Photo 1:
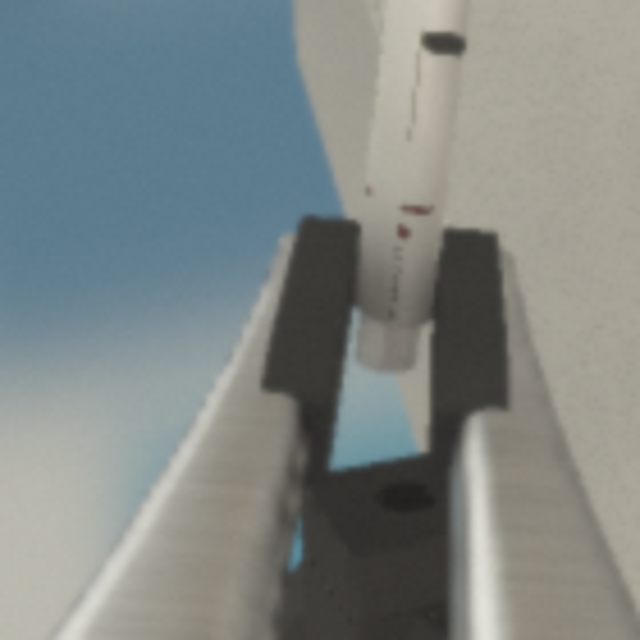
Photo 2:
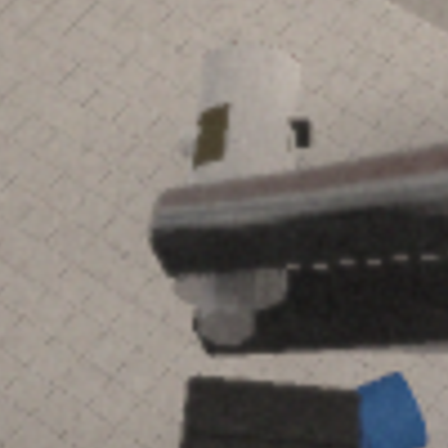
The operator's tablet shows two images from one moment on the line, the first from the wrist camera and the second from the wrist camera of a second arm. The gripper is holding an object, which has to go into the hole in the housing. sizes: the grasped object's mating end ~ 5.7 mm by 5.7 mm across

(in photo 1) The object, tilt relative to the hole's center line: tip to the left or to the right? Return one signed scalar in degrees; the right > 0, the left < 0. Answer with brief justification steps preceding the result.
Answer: Tip at (385, 363)
30 mm back along its center line: (421, 59)
If it were straight, that would be at (376, 59)
The difference has a component of 44.6 px to the right
At about 10.87 px/mm, that's 44.6 / 10.87 = 4.1 mm
Its back end leans asin(4.1 / 30) = 8° that way, so its tip points to the left
So: -8

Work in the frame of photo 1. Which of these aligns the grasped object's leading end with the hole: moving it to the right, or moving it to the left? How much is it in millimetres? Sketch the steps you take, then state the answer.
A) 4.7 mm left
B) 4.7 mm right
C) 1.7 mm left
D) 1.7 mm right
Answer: Tip at (385, 363), hole at (406, 496)
Gap along the axis ≈ 11.7 mm
Pushed straight in, it lands at (388, 472)
Its miss has a component of 17.8 px to the left
Scale that way ≈ 10.18 px/mm
Offset = 17.8 / 10.18 = 1.7 mm
So: D

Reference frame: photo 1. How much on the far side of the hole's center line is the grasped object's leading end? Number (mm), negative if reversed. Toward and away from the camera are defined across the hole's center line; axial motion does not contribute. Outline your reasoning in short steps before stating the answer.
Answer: Photo 1: tip at (385, 363), hole at (406, 496)
Photo 2: tip at (225, 327), hole at (269, 425)
Let g be the gap along the axis, d the offset away from photo 1's camera, and s the offset to the right in photo 1
s ≈ -1.7 mm
In photo 1 it looks 12.9 mm out along the axis: 0.89 g + 0.47 d = 12.9
In photo 2 it looks -5.6 mm across the axis (right is positive): -0.95 d + 0.3 s = -5.6
Solving: g = 11.7 mm, d = 5.4 mm
So: 5.4

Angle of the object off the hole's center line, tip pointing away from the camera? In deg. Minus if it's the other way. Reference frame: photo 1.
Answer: -3
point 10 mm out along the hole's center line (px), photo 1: (404, 401)
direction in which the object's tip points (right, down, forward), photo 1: [-0.12, 0.96, 0.24]
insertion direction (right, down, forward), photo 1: [0.01, 0.95, 0.30]
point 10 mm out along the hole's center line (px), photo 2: (276, 345)
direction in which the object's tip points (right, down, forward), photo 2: [-0.04, 0.80, -0.60]
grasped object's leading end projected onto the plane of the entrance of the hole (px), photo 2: (216, 420)

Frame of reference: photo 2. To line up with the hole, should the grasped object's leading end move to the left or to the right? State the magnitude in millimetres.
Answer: 5.6 mm right
